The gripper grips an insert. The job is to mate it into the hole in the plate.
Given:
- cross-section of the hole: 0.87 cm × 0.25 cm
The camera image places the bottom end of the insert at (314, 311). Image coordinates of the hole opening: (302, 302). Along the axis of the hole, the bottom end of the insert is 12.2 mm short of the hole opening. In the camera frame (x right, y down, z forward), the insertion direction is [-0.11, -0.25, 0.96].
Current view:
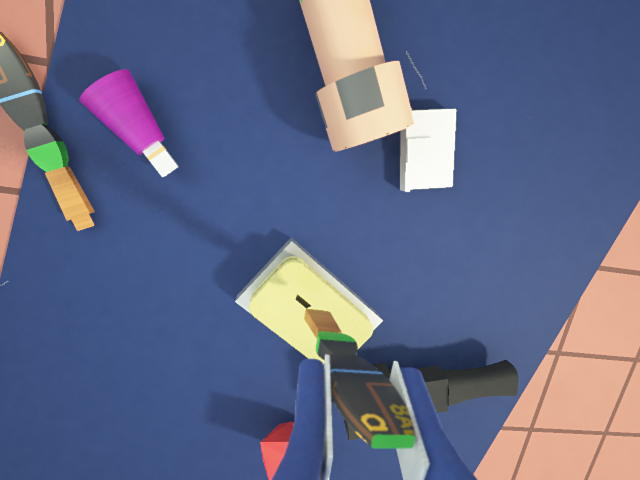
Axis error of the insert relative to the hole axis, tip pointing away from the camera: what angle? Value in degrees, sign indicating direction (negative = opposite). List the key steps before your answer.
Tip at (314, 311)
50 mm back along its center line: (353, 374)
If it were straight, that would be at (332, 400)
The difference has a component of 18.9 px toward the camera
At about 3.37 px/mm, that's 18.9 / 3.37 = 5.6 mm
Its tail end leans asin(5.6 / 50) = 6° that way, so its tip points away from the camera
Final answer: 6
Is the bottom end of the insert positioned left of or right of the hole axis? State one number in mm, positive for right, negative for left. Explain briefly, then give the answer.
Tip at (314, 311), hole at (302, 302)
Gap along the axis ≈ 12.2 mm
Pushed straight in, it lands at (312, 298)
Its miss has a component of 9.8 px right
Scale that way ≈ 2.32 px/mm
Offset = 9.8 / 2.32 = 4.2 mm
Final answer: 4.2
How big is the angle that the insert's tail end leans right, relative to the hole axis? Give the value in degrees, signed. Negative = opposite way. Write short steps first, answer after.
Tip at (314, 311)
50 mm back along its center line: (353, 374)
If it were straight, that would be at (332, 400)
The difference has a component of 24.0 px right
At about 3.96 px/mm, that's 24.0 / 3.96 = 6.1 mm
Its tail end leans asin(6.1 / 50) = 7° that way, so its tip points left
Final answer: 7
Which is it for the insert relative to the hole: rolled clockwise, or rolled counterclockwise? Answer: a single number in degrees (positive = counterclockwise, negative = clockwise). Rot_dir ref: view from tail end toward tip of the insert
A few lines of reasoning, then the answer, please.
Across its tip, its midline runs from (305, 310) to (323, 312)
Matched to the hole, that would run from (308, 305) to (321, 316)
So it's rolled about 32° counterclockwise
Final answer: 32
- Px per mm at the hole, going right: 2.3
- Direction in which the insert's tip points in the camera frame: [-0.21, -0.11, 0.97]
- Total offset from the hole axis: 4.3 mm
